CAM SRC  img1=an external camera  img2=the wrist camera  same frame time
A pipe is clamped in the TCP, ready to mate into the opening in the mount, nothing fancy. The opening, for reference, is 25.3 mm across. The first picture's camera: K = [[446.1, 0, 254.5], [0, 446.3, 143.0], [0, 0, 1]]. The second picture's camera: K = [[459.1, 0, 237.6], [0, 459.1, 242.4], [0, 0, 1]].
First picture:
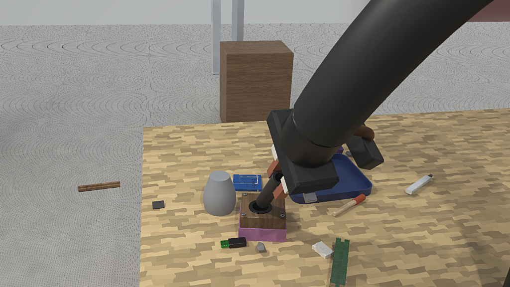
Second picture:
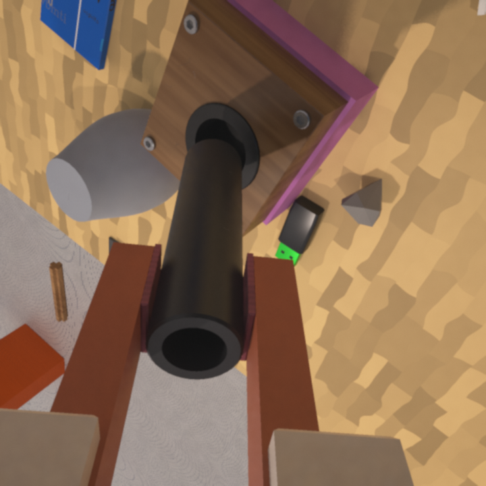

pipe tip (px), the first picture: [262, 201]
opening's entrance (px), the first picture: [260, 206]
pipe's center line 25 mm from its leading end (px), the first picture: [267, 195]
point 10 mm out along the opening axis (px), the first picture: [260, 200]
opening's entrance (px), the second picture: [219, 149]
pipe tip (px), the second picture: [213, 165]
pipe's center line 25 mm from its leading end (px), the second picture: [209, 200]
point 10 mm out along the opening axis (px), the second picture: [203, 158]
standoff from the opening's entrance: 1.3 cm
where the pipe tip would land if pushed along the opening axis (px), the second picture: [234, 154]
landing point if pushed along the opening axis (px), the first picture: [262, 208]
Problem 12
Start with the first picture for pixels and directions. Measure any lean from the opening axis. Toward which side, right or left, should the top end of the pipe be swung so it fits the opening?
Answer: left
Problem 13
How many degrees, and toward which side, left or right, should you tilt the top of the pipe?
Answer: 14 degrees, left
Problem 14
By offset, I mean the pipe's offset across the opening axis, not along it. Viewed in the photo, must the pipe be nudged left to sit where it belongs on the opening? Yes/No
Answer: Yes
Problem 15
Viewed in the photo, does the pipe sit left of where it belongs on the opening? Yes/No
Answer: No
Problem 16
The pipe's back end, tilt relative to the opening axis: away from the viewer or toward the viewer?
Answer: toward
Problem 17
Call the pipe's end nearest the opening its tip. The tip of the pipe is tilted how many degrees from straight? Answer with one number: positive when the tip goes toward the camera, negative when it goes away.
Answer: -32°
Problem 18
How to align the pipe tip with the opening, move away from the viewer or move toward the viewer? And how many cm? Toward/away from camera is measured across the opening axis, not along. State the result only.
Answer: away, 0.6 cm
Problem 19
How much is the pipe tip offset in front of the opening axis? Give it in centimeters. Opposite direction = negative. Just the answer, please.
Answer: 0.6
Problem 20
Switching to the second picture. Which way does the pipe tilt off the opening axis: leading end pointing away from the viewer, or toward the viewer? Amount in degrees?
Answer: away, 28 deg
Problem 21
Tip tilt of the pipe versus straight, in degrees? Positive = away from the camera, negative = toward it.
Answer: +28°
